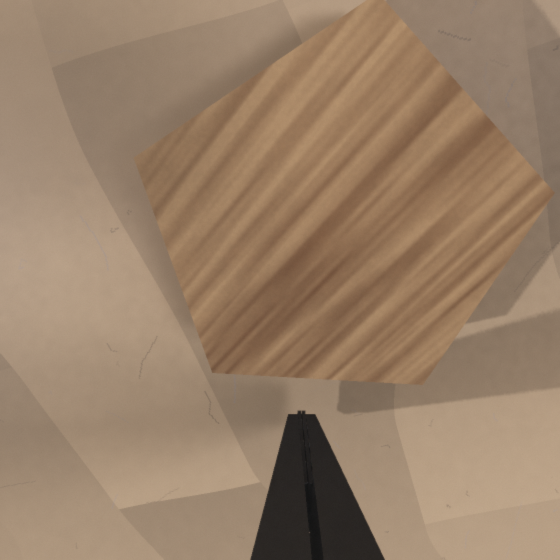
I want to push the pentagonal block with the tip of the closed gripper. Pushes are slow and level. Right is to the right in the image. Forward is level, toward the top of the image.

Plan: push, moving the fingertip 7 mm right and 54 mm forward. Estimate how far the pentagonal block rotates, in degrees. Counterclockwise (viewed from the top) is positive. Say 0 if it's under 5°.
0

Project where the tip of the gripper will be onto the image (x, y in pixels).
(333, 258)
